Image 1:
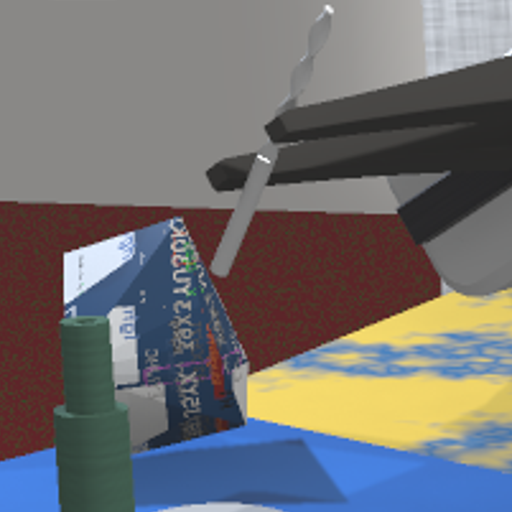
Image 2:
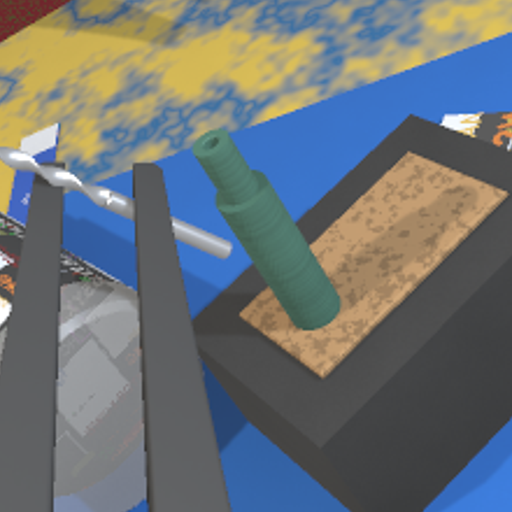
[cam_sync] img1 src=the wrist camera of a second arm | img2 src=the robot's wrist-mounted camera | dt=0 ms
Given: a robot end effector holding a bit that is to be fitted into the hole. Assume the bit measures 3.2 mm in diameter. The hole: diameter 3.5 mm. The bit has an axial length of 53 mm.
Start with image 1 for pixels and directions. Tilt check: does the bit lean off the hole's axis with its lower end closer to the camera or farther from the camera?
farther

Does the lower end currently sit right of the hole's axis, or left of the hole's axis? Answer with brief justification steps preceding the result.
Lower end at (218, 272), hole at (84, 320)
Gap along the axis ≈ 2.1 mm
Pushed straight in, it lands at (219, 284)
Its miss has a component of 136.5 px right
Scale that way ≈ 5.98 px/mm
Offset = 136.5 / 5.98 = 22.8 mm
Final answer: right

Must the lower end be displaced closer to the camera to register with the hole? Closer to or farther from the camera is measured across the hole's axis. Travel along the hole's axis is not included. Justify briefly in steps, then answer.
Image 1: lower end at (218, 272), hole at (84, 320)
Image 2: lower end at (227, 251), hole at (210, 142)
Let g be the gap along the axis, d the offset away from image 1's camera, and s the offset to the right in image 1
s ≈ 22.8 mm
In image 1 it looks 6.9 mm out along the axis: 0.98 g + 0.18 d - 0.01 s = 6.9
In image 2 it looks -17.5 mm out along the axis: 0.84 g - 0.49 d - 0.26 s = -17.5
Solving: g = 2.2 mm, d = 27.4 mm
Final answer: yes

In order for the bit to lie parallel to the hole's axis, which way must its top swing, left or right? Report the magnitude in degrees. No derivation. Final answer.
left, 23°
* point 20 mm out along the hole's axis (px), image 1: (76, 196)
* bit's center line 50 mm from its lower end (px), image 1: (322, 25)
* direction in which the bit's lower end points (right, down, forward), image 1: [-0.29, 0.88, 0.37]
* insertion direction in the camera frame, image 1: [0.07, 1.00, -0.01]
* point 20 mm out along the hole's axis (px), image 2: (163, 68)
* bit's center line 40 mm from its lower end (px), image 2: (18, 160)
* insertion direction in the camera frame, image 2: [0.49, 0.71, 0.50]
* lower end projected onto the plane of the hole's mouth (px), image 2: (233, 259)
